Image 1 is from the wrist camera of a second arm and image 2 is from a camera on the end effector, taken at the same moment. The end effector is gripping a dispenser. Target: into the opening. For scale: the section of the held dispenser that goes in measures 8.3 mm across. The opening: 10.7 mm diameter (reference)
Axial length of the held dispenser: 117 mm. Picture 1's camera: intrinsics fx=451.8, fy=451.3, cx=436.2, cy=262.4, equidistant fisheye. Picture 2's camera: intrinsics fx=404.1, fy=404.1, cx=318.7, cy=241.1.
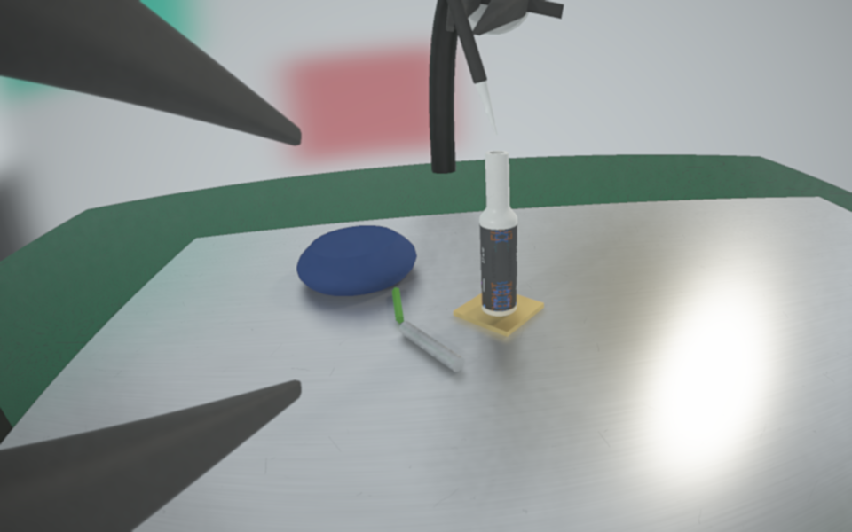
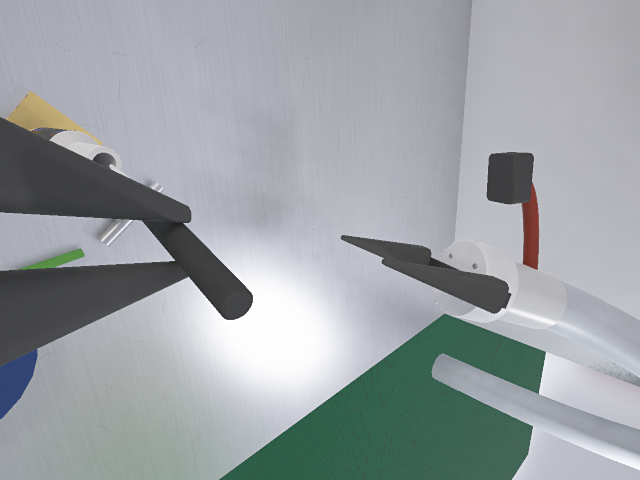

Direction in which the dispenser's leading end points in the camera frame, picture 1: [0.29, 0.90, 0.33]
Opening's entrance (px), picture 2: (104, 163)
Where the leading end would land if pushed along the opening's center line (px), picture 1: (496, 152)
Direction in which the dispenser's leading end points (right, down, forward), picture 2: [-0.63, -0.45, 0.64]
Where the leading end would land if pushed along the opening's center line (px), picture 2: (102, 163)
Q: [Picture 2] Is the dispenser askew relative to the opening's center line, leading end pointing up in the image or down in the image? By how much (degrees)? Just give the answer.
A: Up, 14°
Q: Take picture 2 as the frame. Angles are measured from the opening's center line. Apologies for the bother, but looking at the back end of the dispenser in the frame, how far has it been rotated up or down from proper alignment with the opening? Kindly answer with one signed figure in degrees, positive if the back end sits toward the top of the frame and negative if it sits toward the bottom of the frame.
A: -14°
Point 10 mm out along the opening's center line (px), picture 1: (496, 138)
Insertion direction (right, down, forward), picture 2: [-0.69, -0.22, 0.69]
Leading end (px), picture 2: (111, 165)
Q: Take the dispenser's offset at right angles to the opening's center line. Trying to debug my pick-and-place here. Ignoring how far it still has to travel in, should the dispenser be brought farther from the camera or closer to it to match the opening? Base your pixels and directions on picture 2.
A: Farther
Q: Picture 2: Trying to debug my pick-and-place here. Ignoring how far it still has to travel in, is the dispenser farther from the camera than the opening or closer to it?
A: Closer
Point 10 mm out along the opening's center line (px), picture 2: (111, 165)
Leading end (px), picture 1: (496, 135)
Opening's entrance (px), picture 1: (496, 152)
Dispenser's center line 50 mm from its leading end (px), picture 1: (475, 66)
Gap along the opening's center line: 12.3 mm
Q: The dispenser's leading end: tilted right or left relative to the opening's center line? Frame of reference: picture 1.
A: Right
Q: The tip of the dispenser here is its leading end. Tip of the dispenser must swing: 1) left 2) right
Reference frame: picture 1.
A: 1
